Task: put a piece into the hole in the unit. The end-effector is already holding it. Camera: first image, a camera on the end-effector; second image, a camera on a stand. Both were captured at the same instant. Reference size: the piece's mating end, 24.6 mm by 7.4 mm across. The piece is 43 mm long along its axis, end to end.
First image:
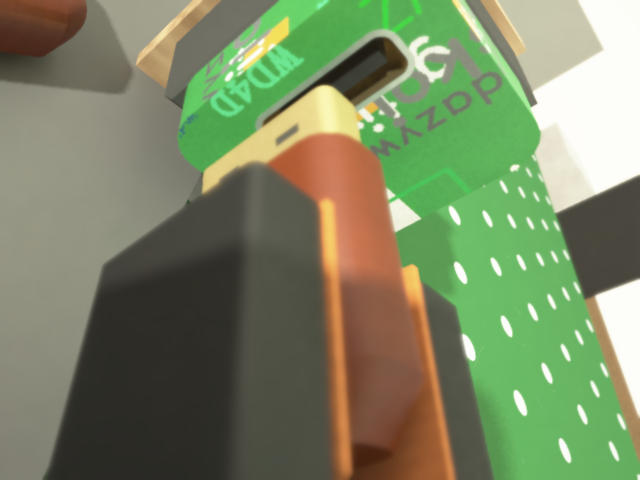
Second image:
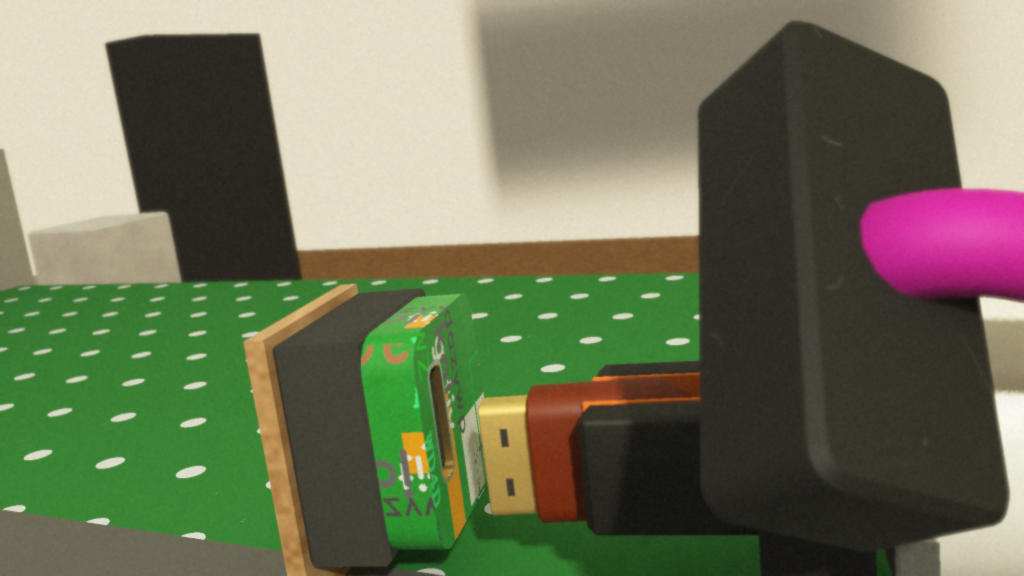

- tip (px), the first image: (275,144)
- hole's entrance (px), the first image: (331,97)
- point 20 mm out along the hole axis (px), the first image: (339,192)
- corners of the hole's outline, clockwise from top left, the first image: (256,125), (383,29), (414,66), (289,152)
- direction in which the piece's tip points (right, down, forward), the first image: [-0.08, -0.80, 0.59]
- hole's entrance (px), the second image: (441,421)
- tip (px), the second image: (487,456)
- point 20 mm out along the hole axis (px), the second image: (531,417)
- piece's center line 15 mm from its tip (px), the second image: (558,453)
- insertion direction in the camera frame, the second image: [-0.97, 0.07, 0.24]
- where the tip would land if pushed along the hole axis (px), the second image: (437,458)
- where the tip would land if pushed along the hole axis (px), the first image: (276,96)

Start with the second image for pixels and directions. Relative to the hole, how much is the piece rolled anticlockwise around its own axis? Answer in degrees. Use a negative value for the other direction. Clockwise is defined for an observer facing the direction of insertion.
0

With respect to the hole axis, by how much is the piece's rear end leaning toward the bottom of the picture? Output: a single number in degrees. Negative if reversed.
-1

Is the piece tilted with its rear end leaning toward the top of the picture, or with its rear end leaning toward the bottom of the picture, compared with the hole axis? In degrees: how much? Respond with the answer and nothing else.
up, 1°

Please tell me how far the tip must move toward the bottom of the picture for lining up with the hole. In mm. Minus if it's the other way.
-8

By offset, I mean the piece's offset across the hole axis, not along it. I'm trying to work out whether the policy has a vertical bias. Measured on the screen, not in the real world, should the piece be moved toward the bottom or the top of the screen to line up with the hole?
Top

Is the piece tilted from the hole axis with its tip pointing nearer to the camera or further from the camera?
nearer

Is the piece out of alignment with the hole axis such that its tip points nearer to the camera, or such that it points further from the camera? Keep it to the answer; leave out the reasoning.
nearer

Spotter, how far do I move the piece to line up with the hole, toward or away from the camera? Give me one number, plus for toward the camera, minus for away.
-3 mm

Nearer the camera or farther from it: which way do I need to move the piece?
Farther from it.

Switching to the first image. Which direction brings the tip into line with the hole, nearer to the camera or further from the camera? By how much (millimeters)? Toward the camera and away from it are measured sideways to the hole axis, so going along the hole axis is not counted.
0 mm
